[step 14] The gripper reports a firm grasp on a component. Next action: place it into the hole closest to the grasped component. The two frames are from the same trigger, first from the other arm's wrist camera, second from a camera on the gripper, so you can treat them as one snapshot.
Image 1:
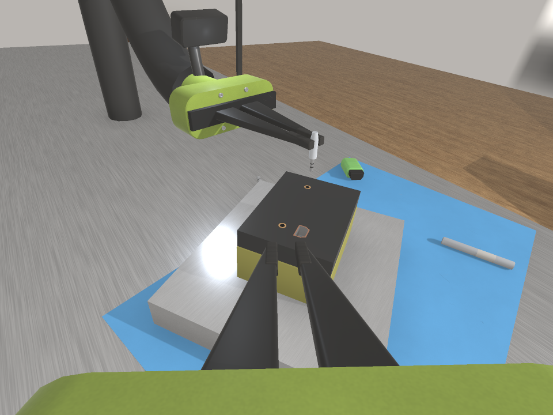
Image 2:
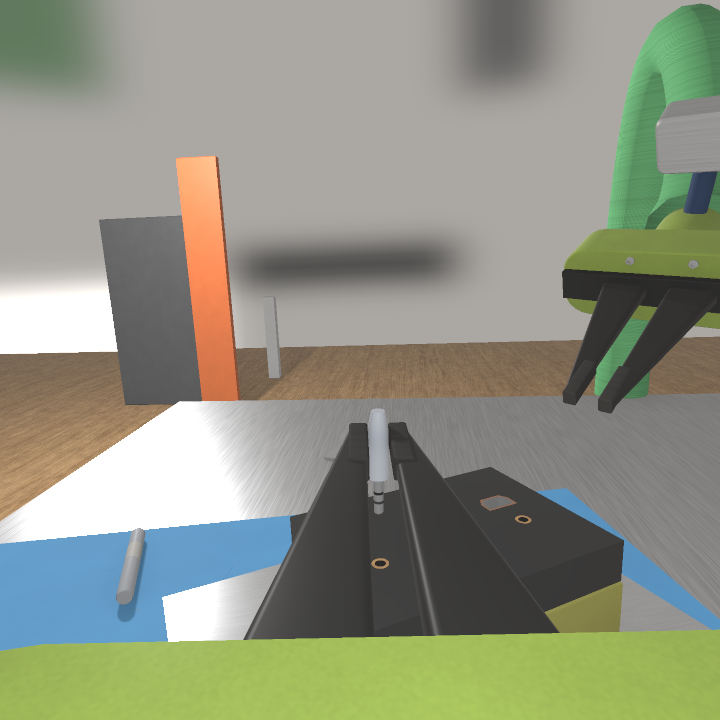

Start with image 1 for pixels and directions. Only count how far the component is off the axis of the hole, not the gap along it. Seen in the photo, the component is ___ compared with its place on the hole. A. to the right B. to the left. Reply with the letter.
A
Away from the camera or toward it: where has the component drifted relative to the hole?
Toward it
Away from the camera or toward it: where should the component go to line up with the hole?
Away from it
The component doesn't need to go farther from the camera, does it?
Yes, it does.
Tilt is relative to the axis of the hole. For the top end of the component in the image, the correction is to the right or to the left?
right
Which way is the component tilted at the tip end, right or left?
Right
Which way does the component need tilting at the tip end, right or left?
Left
